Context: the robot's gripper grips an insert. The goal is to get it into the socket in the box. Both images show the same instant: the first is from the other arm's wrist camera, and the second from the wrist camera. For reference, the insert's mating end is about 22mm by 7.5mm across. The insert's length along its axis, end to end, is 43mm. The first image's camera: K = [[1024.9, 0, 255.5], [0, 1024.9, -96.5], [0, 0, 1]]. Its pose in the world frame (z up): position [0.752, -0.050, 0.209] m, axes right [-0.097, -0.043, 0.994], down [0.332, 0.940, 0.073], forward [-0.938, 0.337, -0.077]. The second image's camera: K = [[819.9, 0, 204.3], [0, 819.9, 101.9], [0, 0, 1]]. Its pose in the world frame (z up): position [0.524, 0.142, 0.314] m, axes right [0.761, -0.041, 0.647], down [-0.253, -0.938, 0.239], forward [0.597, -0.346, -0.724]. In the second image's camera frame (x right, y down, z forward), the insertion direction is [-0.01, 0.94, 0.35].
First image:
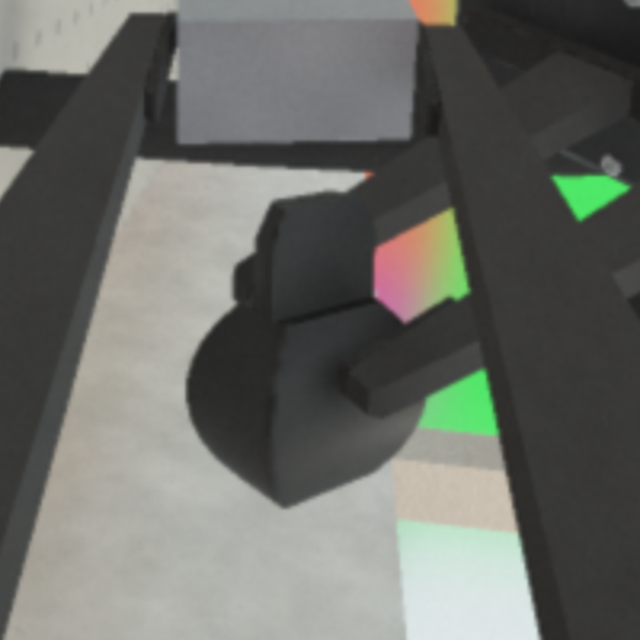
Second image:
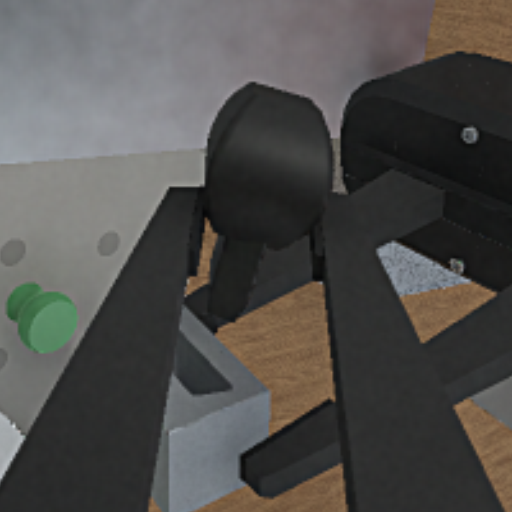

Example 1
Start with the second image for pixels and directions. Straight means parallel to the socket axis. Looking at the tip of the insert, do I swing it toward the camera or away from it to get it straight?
Away

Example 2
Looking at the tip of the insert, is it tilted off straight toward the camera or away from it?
Toward

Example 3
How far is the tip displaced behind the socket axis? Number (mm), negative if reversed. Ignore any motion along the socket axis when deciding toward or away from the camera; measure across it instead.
+3.6

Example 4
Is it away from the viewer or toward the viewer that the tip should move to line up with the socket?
toward

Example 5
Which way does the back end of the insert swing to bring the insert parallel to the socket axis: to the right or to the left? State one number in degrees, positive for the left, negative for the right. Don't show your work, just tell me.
+16

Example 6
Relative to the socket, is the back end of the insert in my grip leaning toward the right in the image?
Yes

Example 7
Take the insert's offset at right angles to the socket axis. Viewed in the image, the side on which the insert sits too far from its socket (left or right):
Right

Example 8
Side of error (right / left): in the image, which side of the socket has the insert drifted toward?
Right

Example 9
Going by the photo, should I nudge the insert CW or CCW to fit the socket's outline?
Nudge it 34° CCW.

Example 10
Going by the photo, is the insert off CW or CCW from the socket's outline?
It's off 34° CW.
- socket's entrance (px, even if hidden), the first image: x=306, y=111
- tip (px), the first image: x=312, y=198
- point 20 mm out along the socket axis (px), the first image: x=303, y=216
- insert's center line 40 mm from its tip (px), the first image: x=307, y=453
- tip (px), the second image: x=220, y=303
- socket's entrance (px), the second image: x=186, y=362
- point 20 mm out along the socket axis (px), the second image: x=186, y=275
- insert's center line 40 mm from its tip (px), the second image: x=279, y=110
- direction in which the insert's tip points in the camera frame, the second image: [-0.28, 0.95, 0.14]
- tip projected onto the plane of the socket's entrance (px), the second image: x=220, y=351
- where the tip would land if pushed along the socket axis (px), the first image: x=314, y=135

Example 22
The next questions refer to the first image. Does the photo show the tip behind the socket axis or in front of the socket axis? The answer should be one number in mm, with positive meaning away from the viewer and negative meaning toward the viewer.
-7.5

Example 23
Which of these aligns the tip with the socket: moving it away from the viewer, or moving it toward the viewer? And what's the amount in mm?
away, 7.5 mm
